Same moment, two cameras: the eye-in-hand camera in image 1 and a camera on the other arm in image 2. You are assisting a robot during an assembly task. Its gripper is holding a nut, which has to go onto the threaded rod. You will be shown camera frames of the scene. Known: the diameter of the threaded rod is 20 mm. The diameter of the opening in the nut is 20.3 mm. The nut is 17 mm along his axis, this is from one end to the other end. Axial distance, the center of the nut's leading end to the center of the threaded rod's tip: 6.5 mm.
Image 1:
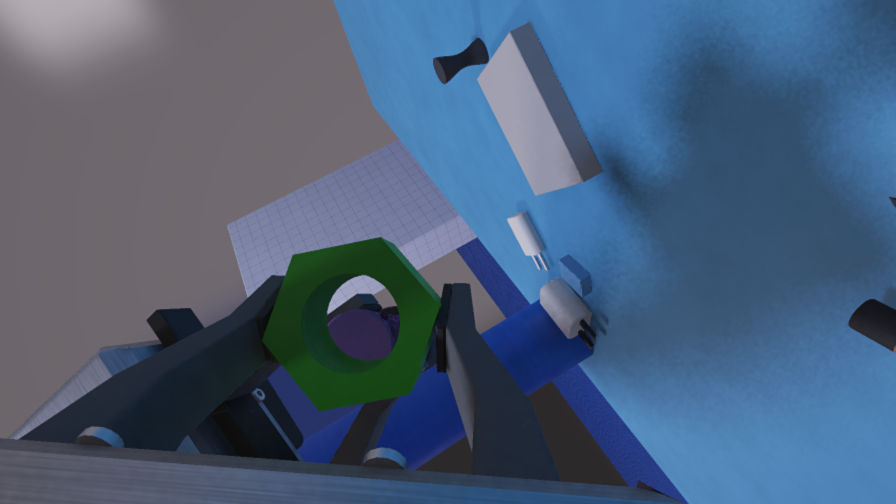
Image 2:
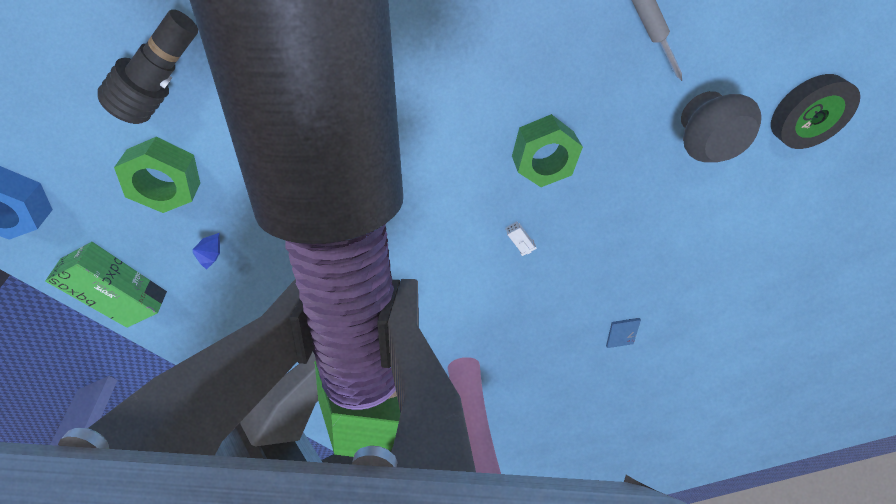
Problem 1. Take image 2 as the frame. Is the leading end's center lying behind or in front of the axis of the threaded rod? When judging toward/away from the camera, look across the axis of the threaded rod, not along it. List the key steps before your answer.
Image 2: leading end at [381, 368], threaded rod at [363, 377]
Image 1: leading end at [368, 317], threaded rod at [355, 347]
Let g be the gap along the axis, d the offset away from image 2's camera, and s the offset to the right in image 2
s ≈ 5.0 mm
In image 2 it looks -1.2 mm out along the axis: 0.64 g - 0.77 d + 0.02 s = -1.2
In image 1 it looks -3.5 mm out along the axis: 0.27 g - 0.92 d + 0.27 s = -3.5
Solving: g = 6.7 mm, d = 7.2 mm
Answer: Behind
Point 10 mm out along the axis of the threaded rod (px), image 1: [343, 349]
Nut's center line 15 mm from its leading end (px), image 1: [352, 322]
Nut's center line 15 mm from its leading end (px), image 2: [380, 404]
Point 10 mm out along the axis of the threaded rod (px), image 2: [367, 402]
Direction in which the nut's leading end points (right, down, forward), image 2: [0.09, -0.82, -0.56]
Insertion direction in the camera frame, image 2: [-0.01, -0.81, -0.59]
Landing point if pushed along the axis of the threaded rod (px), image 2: [379, 352]
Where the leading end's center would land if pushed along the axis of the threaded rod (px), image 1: [375, 318]
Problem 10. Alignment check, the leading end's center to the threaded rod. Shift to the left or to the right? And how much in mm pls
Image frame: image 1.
Left, 4.8 mm
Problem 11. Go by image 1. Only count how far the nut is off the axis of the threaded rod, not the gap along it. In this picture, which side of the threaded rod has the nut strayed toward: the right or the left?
It has strayed toward the right.
